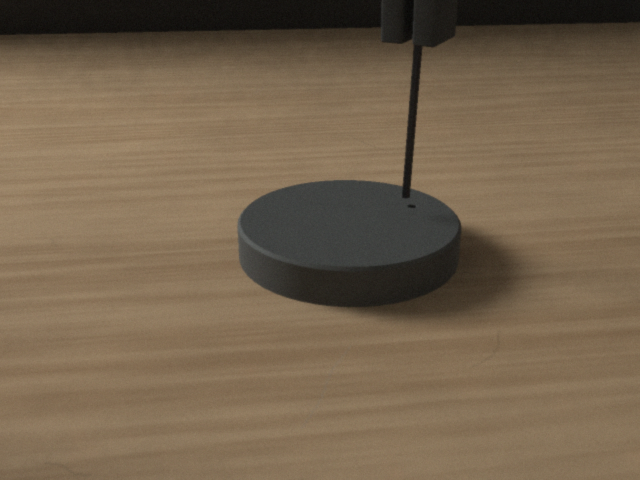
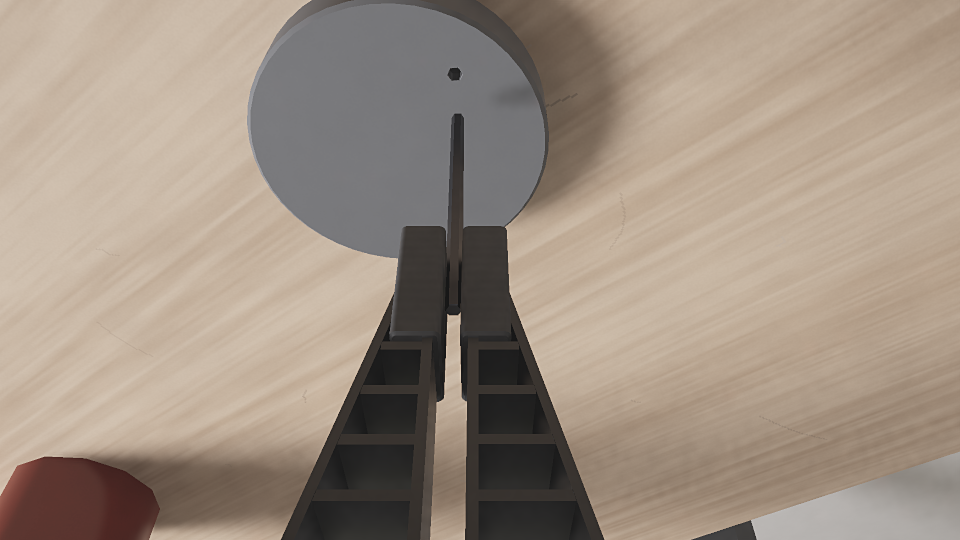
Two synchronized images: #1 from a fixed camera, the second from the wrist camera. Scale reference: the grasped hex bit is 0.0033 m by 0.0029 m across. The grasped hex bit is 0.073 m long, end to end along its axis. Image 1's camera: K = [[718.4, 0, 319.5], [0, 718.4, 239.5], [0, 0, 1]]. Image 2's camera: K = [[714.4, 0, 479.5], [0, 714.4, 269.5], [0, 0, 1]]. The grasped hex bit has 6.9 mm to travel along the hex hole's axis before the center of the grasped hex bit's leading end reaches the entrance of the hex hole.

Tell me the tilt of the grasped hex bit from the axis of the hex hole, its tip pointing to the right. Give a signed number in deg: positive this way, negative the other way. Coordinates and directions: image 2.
-1
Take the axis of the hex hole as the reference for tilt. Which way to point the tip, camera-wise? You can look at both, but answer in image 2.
Toward the camera.
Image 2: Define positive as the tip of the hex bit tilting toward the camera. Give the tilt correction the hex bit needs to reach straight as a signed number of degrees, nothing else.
2
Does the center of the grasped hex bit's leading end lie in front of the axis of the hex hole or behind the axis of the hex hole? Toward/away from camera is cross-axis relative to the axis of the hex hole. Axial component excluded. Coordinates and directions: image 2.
Behind
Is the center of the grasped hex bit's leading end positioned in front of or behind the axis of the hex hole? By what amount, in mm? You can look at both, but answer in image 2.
Behind, 8.8 mm
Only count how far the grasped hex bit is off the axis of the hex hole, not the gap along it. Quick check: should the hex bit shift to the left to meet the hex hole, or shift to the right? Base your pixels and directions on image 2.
It should shift to the left.
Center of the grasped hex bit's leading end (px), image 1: [405, 197]
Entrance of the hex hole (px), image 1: [412, 206]
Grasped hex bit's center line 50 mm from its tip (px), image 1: [416, 64]
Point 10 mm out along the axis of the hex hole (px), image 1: [413, 182]
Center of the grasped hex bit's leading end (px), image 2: [457, 117]
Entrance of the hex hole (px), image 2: [455, 74]
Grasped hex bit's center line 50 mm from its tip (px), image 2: [455, 234]
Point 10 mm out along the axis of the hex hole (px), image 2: [453, 92]
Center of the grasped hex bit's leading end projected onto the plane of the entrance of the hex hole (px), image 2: [458, 104]
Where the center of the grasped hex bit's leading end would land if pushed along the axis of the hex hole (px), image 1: [404, 214]
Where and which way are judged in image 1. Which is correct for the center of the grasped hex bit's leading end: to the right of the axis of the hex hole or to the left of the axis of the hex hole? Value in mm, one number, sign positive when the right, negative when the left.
-2.7
